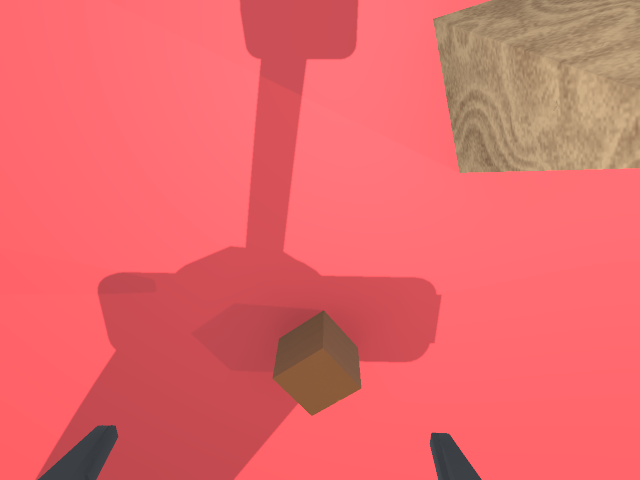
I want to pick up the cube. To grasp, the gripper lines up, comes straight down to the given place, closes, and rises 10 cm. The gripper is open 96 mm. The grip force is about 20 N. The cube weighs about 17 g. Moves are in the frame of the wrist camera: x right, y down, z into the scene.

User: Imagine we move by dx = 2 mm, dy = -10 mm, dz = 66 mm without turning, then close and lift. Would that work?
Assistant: Yes.

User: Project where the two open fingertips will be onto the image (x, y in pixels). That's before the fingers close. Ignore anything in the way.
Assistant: (187, 347) and (399, 352)

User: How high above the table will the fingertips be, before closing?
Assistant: 7 mm

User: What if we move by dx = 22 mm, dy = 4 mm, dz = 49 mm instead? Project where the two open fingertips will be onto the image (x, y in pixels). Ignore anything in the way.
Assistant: (224, 389) and (454, 394)

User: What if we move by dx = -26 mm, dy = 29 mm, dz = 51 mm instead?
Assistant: (110, 446) and (337, 451)

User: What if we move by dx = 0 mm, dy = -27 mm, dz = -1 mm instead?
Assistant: (115, 342) and (431, 349)

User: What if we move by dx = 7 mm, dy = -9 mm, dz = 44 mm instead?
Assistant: (185, 362) and (421, 367)
